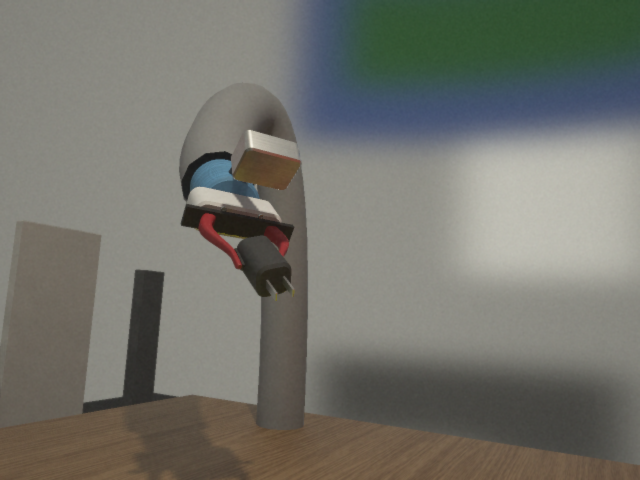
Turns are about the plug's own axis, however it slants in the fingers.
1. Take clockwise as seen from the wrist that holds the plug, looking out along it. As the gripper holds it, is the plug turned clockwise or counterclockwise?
Clockwise
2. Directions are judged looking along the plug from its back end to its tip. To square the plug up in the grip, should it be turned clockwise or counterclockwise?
Counterclockwise
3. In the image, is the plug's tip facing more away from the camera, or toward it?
Toward
